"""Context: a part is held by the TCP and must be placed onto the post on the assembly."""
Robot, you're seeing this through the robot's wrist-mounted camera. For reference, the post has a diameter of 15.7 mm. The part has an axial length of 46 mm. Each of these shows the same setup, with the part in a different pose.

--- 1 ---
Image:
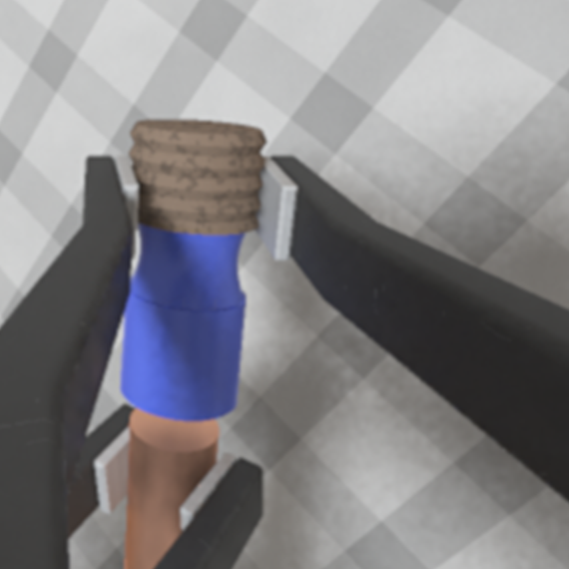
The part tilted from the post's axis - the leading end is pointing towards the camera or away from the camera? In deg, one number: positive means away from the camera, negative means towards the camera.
-6

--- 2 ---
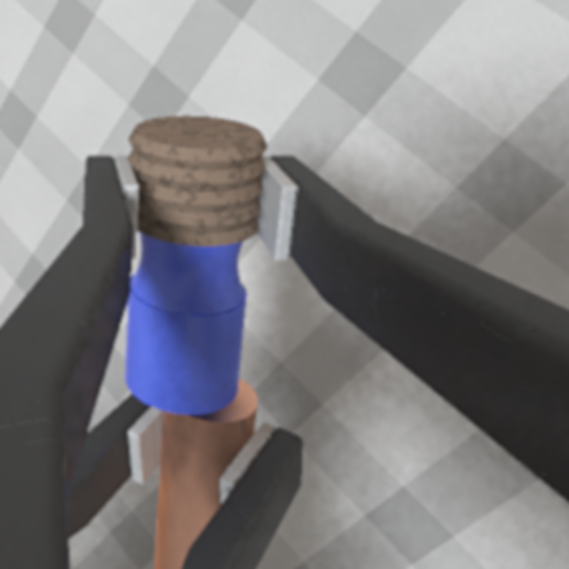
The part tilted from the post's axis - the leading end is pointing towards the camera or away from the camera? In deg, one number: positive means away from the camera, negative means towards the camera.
0

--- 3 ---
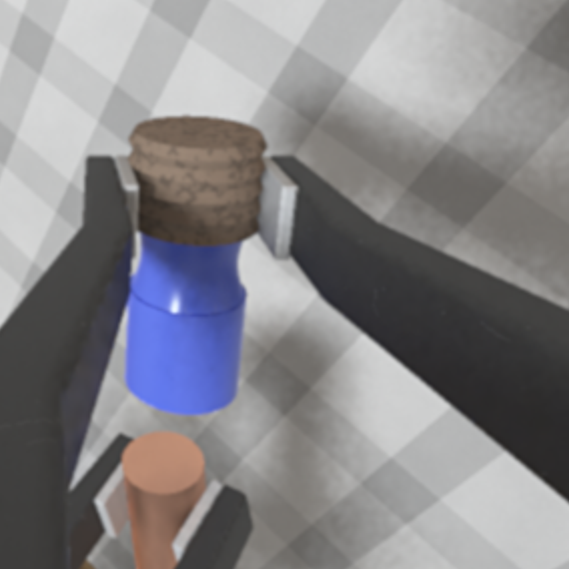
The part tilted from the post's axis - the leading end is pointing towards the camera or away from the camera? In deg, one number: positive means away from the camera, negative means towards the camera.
-7
